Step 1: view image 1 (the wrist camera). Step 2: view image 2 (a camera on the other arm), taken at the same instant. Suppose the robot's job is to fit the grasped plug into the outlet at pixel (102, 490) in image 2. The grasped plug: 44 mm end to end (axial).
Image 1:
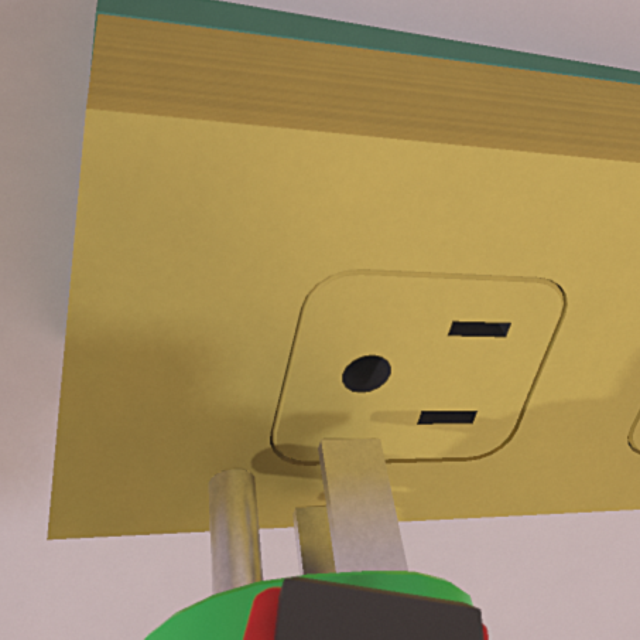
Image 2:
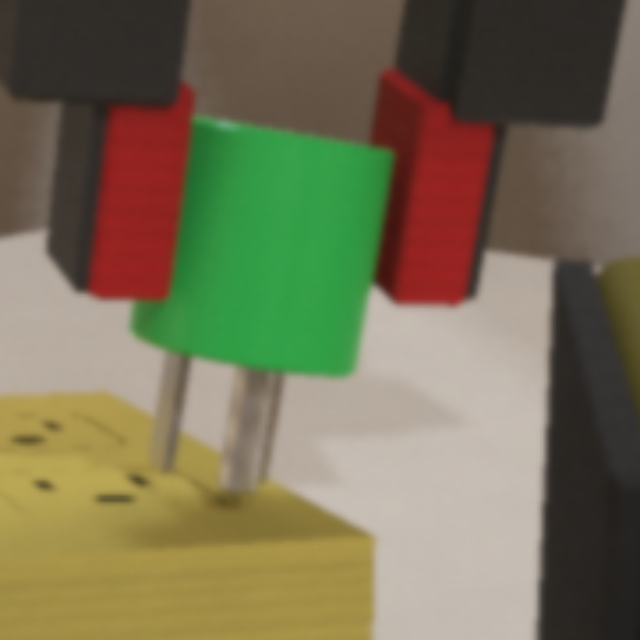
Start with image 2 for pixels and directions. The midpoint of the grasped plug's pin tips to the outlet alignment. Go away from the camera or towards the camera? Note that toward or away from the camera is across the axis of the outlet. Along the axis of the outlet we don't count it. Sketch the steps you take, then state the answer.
Image 2: tip at (219, 482), outlet at (102, 490)
Image 1: tip at (287, 476), outlet at (419, 374)
Let g be the gap along the axis, d the offset away from image 2's camera, and s the offset to the right in image 2
s ≈ 14.9 mm
In image 2 it looks 1.0 mm out along the axis: 0.98 g + 0.19 d = 1.0
In image 1 it looks -16.7 mm across the axis (right is positive): 0.68 d - 0.74 s = -16.7
Solving: g = 2.6 mm, d = -8.3 mm
=> Away
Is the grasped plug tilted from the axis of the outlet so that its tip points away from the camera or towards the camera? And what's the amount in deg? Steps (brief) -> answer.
If it were straight, the grasped plug would be seen about 79° from end-on
It's seen about 82° from end-on
Its rear end leans 82 - 79 = 3° away from the camera, so its tip points towards the camera
=> 3° towards
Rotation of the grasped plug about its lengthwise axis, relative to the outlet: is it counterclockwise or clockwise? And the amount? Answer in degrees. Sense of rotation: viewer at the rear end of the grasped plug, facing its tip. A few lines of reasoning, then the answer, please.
Across its tip, its midline runs from (166, 476) to (272, 488)
Matched to the outlet, that would run from (166, 476) to (272, 488)
So it's rolled about 0°
=> 0°
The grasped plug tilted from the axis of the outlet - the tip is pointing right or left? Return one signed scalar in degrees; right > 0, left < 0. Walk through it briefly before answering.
Tip at (219, 482)
30 mm back along its center line: (259, 246)
If it were straight, that would be at (222, 244)
The difference has a component of 37.0 px right
At about 8.07 px/mm, that's 37.0 / 8.07 = 4.6 mm
Its rear end leans asin(4.6 / 30) = 9° that way, so its tip points left
=> -9
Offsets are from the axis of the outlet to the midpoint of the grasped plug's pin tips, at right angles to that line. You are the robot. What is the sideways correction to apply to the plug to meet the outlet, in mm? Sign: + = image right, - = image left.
-14.9 mm
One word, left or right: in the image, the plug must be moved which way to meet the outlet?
left
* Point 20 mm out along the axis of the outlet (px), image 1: (483, 542)
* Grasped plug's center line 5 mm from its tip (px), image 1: (292, 522)
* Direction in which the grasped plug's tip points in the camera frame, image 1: [-0.18, -0.61, 0.77]
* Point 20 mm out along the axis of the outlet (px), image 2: (102, 336)
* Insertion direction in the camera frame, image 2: [-0.02, 0.99, 0.17]
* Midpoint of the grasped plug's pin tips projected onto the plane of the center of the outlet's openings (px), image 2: (219, 503)
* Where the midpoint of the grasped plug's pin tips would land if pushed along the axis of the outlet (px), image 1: (283, 455)
